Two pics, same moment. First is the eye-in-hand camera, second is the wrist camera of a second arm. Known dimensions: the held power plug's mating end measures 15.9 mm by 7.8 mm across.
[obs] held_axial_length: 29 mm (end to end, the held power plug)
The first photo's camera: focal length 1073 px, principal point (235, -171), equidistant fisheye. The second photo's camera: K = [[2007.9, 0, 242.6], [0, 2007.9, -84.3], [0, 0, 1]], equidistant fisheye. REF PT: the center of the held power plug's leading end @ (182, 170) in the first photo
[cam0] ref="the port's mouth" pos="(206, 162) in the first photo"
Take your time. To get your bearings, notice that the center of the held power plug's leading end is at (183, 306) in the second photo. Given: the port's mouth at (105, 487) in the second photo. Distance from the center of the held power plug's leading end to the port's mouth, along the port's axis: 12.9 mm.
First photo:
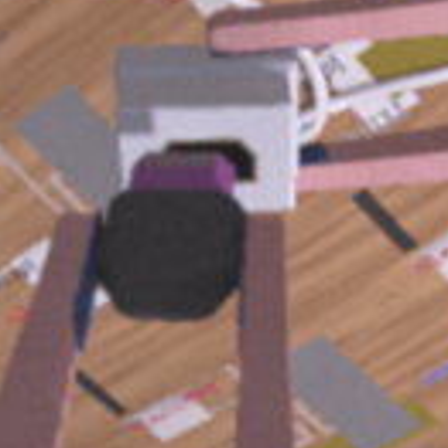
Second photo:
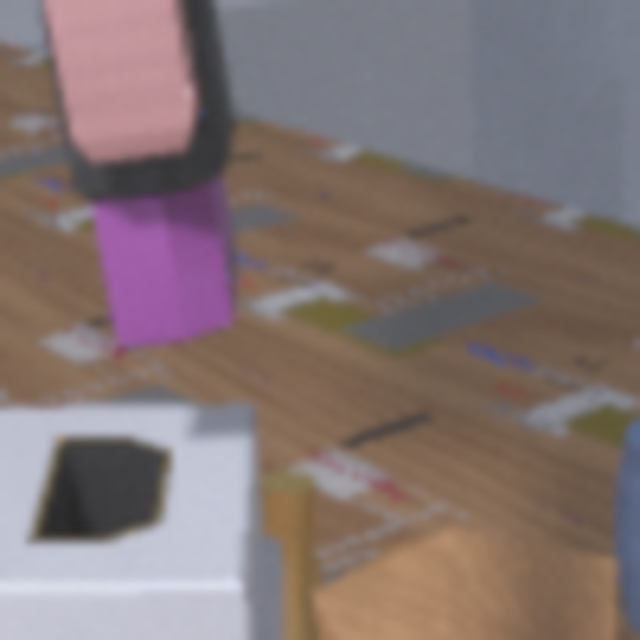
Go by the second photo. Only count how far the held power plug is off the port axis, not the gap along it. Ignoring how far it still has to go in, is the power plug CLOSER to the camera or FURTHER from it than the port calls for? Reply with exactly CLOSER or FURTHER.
FURTHER

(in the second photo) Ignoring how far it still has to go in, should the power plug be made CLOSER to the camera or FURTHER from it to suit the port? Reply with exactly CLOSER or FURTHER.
CLOSER

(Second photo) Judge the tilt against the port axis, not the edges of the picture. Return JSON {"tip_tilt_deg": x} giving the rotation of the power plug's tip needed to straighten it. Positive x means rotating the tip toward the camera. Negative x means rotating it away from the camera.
{"tip_tilt_deg": -4}

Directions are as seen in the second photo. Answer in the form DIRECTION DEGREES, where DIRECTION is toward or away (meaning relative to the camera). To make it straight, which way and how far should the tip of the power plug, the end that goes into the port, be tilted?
away 4
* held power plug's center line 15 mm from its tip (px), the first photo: (174, 233)
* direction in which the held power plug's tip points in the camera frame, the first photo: [0.04, -0.34, 0.94]
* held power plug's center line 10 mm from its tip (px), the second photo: (160, 172)
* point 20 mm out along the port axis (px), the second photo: (85, 229)
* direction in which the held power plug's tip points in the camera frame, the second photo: [0.16, 0.98, 0.12]
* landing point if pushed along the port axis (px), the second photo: (193, 467)
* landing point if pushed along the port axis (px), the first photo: (185, 130)

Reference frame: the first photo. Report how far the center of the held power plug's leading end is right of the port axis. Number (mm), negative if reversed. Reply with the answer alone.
-4

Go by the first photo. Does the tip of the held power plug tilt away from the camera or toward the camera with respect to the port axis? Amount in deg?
7 deg toward

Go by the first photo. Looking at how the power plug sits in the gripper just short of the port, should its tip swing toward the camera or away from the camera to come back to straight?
Its tip should swing 7° away from the camera.
